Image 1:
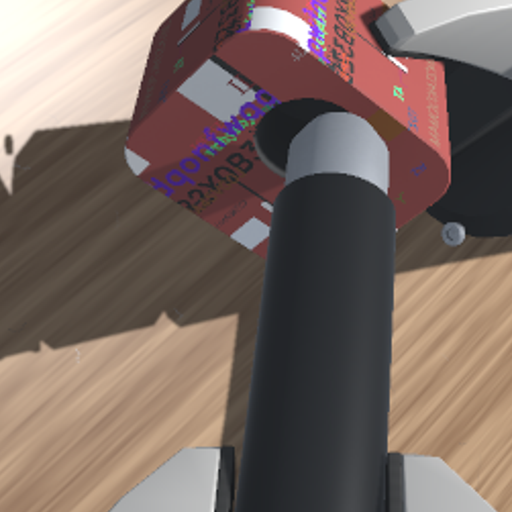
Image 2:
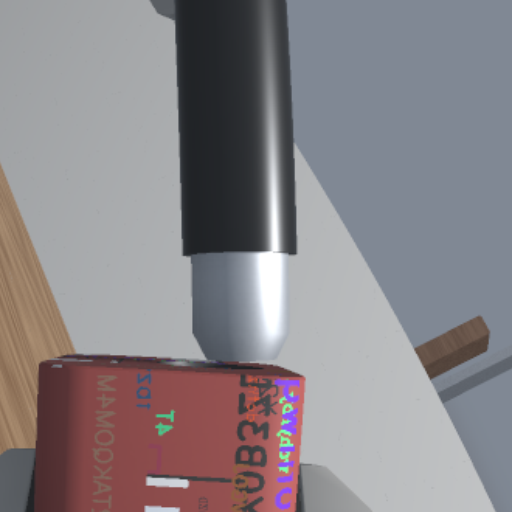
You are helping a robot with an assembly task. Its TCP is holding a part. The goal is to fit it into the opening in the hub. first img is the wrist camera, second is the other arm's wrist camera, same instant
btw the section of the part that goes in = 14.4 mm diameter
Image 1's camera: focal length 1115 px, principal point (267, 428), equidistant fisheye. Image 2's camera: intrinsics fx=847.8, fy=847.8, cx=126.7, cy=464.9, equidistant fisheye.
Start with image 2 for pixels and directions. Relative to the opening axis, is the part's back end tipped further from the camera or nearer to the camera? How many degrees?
nearer, 2°
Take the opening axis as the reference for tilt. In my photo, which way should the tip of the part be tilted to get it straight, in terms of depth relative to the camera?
Toward the camera
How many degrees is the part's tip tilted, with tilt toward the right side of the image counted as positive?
4°
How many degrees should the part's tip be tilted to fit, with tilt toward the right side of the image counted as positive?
-4°
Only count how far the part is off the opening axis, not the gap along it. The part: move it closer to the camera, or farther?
Farther
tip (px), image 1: (340, 138)
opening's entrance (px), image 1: (309, 142)
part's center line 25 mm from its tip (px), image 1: (329, 269)
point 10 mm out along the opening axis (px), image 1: (306, 186)
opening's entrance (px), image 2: (210, 365)
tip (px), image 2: (241, 358)
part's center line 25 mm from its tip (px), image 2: (238, 191)
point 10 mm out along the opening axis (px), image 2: (214, 299)
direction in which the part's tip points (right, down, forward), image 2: [0.03, 0.98, 0.20]
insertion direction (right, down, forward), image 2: [-0.05, 0.98, 0.17]
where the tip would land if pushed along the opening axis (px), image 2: (241, 367)
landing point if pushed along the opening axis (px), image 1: (340, 132)
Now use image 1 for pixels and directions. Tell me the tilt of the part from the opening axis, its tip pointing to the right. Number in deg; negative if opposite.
1
